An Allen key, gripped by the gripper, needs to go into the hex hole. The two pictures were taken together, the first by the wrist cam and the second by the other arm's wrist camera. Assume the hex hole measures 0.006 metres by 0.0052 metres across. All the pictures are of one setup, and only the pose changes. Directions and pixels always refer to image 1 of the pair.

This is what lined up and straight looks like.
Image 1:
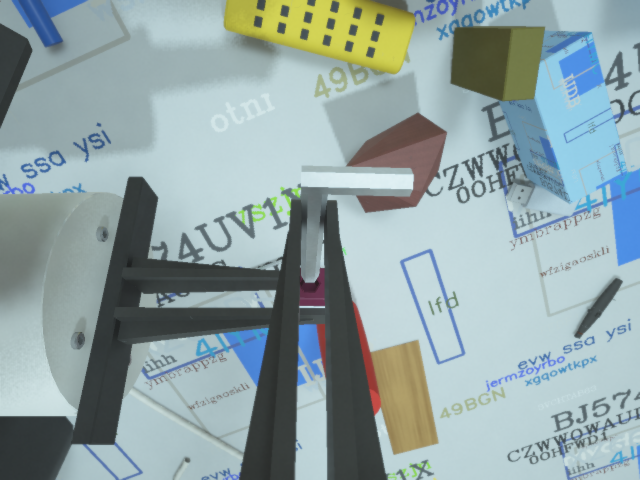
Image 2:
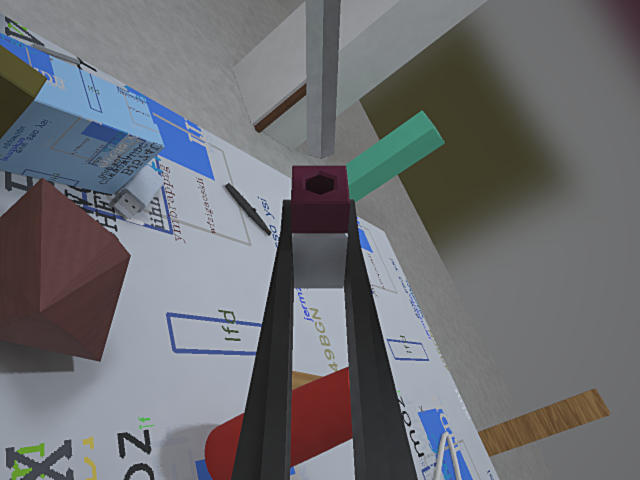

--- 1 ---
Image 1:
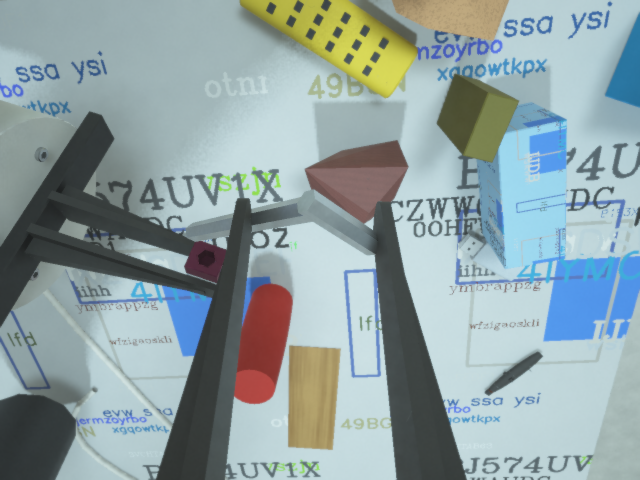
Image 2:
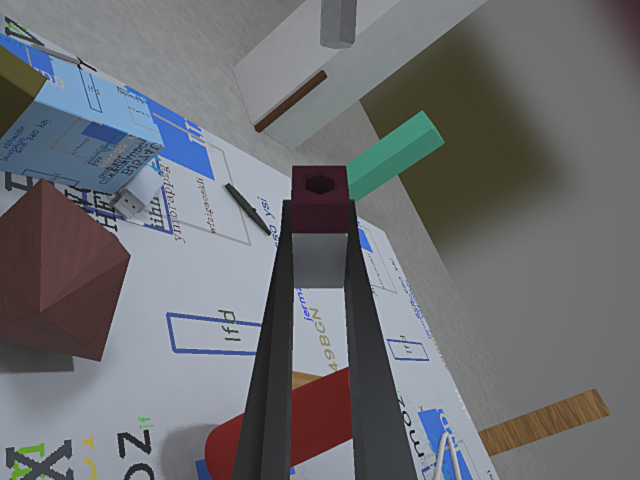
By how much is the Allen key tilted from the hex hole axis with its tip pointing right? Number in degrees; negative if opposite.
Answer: -28
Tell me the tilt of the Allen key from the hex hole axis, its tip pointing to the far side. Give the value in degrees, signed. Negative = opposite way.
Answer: +22
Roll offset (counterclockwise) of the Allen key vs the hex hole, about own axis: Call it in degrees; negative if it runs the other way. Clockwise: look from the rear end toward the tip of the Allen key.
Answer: +4
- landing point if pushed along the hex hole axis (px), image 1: (199,261)
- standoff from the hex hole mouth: 24.6 mm

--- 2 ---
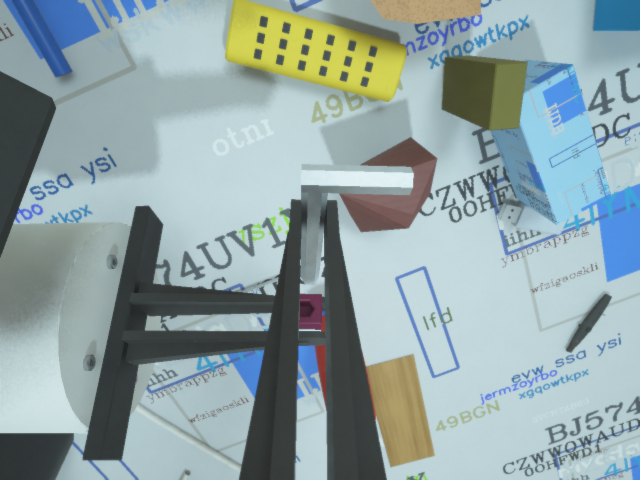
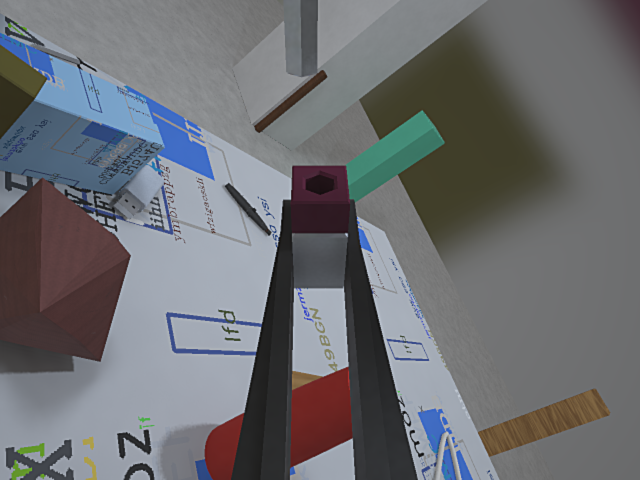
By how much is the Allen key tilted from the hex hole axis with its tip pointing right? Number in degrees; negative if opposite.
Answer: 0
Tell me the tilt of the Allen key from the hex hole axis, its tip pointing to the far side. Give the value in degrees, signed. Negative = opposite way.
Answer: 0
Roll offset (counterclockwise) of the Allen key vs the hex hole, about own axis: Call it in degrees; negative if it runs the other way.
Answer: 0
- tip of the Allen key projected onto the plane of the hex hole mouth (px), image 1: (308,299)
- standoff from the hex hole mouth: 19.8 mm

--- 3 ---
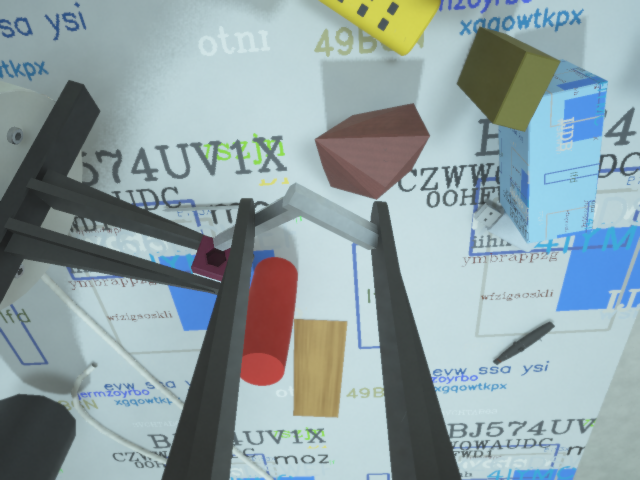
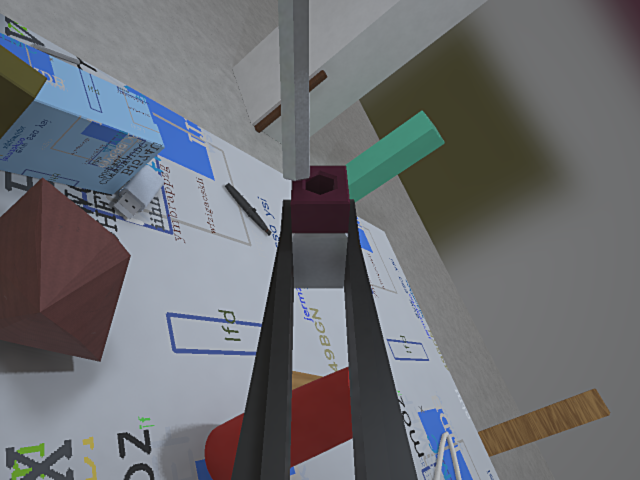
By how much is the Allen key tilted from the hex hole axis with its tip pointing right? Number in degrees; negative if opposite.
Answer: -18
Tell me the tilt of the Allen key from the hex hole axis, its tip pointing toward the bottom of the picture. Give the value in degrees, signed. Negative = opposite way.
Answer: -5
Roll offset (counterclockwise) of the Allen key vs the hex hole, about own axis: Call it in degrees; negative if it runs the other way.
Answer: -1
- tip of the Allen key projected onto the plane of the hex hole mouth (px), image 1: (221,243)
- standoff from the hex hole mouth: 1.1 mm

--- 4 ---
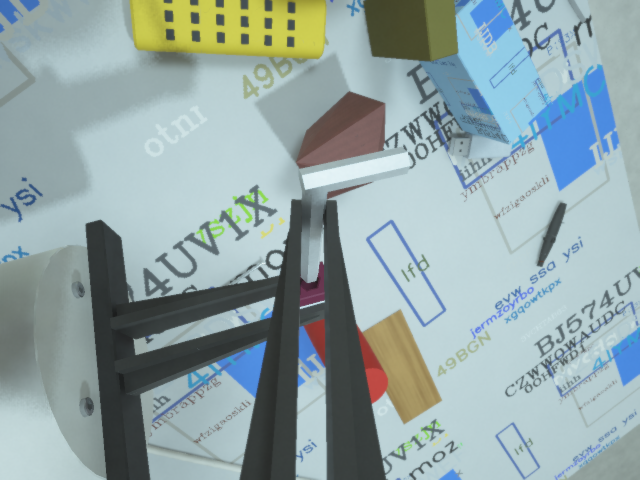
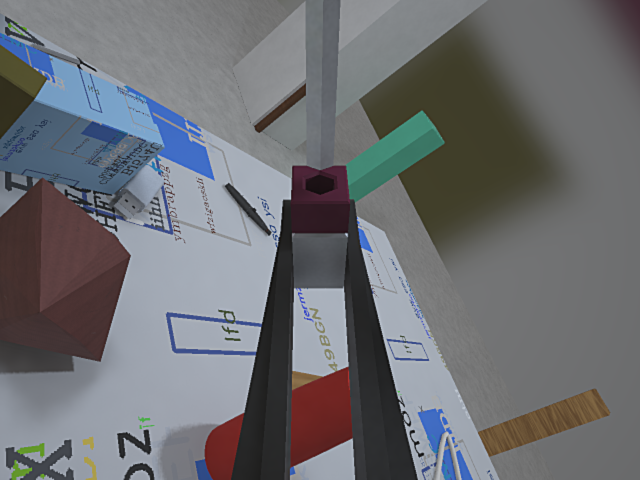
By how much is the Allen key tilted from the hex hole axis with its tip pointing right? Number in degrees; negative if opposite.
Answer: 0
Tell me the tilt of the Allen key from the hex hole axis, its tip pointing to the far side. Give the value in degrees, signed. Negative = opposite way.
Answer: 0
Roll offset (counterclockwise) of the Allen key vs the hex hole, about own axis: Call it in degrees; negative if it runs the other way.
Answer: 0
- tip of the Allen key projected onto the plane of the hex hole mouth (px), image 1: (309,280)
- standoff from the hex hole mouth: 4.2 mm
